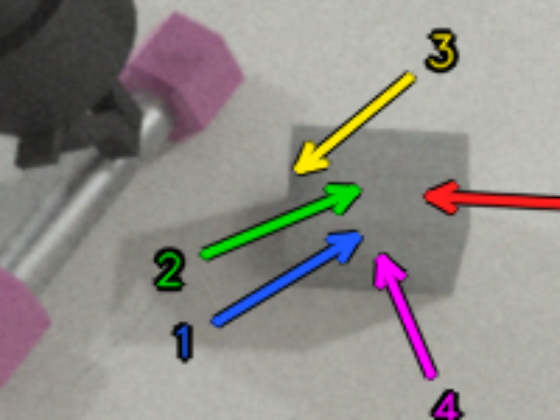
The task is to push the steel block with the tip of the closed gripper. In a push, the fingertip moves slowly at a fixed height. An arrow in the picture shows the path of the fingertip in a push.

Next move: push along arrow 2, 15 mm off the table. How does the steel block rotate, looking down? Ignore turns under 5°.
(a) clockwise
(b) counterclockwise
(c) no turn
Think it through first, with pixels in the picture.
The push goes from [205, 254] to [354, 191].
In the picture, it goes mostly right.
The center of mass is at [373, 211]. Projected to the push's height, it's at [370, 228].
The push's line passes above the center of mass.
Pushing right, above the center of mass, turns it clockwise.
Answer: a
